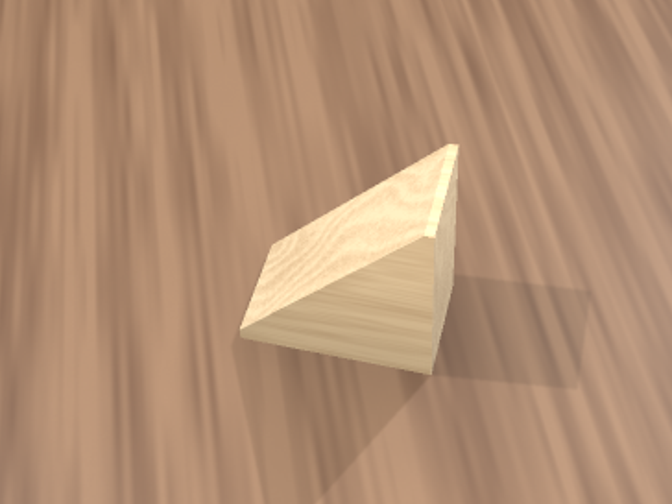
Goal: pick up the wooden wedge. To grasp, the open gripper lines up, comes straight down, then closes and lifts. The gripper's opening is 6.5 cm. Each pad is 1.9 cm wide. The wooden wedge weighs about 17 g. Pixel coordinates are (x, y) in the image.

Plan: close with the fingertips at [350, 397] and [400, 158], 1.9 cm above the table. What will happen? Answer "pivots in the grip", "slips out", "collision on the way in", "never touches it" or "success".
success
